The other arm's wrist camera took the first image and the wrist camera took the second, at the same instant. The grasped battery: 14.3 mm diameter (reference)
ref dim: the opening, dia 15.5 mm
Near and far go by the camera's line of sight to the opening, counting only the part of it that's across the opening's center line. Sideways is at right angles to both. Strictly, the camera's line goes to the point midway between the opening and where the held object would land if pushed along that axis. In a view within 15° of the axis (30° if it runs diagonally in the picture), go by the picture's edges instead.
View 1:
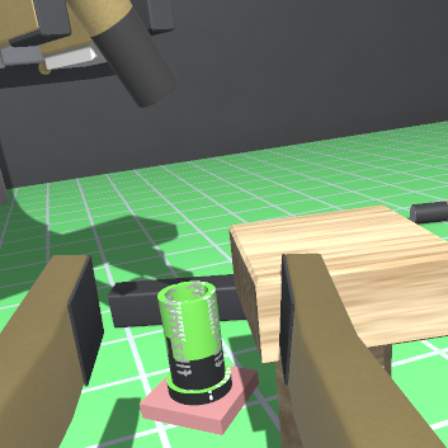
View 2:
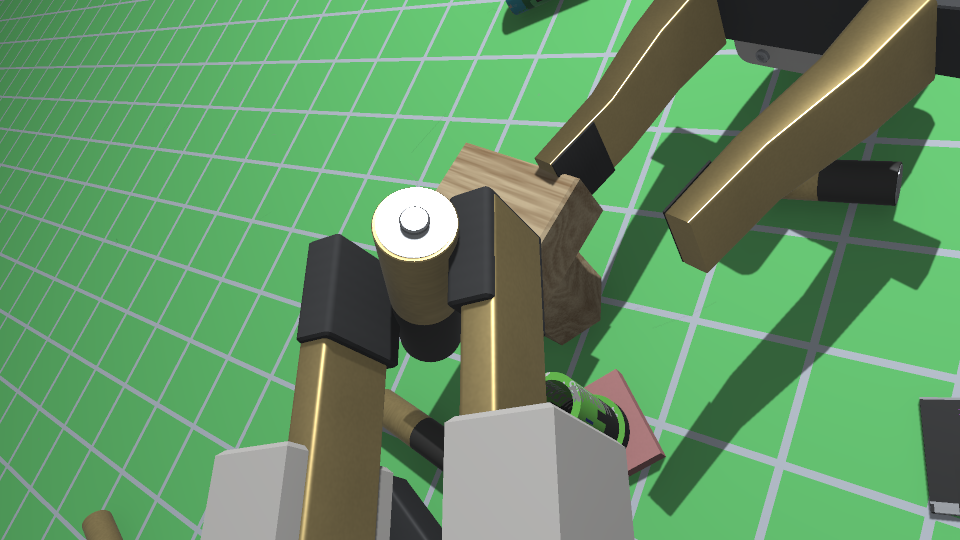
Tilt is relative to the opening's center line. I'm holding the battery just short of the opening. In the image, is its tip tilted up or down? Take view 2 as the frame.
Down
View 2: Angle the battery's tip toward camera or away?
toward
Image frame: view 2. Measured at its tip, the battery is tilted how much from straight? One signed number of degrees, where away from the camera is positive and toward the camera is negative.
+26.3°
